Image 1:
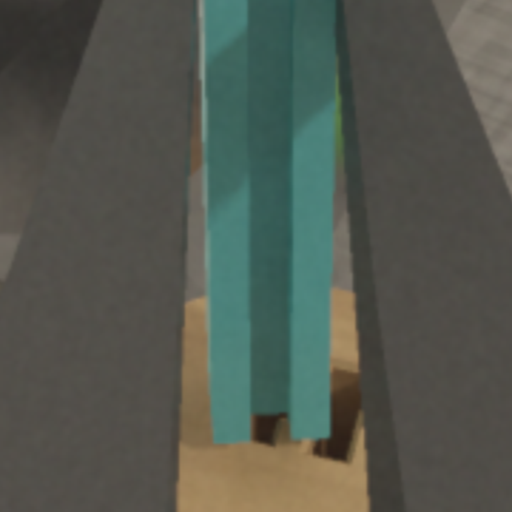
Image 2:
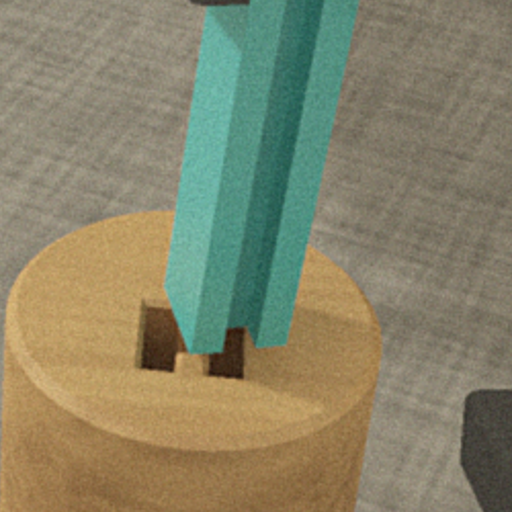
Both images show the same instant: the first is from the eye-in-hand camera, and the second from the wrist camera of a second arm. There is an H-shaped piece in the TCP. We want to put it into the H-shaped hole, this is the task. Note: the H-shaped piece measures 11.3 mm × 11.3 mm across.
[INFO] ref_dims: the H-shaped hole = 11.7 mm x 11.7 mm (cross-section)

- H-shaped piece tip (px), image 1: (266, 399)
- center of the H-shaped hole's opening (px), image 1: (302, 400)
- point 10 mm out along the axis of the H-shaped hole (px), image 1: (305, 329)
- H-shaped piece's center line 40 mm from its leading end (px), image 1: (265, 59)
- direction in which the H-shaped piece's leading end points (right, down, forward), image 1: [0.01, 0.91, 0.42]
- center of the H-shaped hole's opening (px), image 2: (194, 338)
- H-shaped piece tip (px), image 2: (224, 315)
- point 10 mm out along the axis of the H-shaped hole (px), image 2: (201, 268)
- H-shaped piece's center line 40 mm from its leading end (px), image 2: (276, 29)
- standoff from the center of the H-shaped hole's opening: 2 mm
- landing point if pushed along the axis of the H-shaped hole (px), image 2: (222, 327)
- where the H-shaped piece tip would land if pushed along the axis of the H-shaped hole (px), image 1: (266, 411)

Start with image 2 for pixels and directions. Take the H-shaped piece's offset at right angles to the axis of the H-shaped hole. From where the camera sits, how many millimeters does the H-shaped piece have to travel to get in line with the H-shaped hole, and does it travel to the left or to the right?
3 mm, to the left

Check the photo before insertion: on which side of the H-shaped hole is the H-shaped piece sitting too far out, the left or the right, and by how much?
The right, 3 mm

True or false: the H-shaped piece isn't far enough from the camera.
False

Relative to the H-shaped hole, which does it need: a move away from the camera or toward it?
toward

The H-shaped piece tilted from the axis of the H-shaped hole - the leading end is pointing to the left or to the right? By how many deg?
left, 2.7°

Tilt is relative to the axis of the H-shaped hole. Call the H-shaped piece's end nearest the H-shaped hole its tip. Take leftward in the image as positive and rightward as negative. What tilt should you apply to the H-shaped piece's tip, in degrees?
-2.7°

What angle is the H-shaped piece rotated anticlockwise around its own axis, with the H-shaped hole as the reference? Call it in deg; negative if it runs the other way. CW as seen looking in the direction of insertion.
19.2

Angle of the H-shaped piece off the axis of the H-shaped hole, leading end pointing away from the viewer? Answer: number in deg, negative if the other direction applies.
4.1

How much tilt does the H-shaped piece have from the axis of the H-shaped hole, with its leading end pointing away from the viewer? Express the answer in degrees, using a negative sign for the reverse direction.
4.1
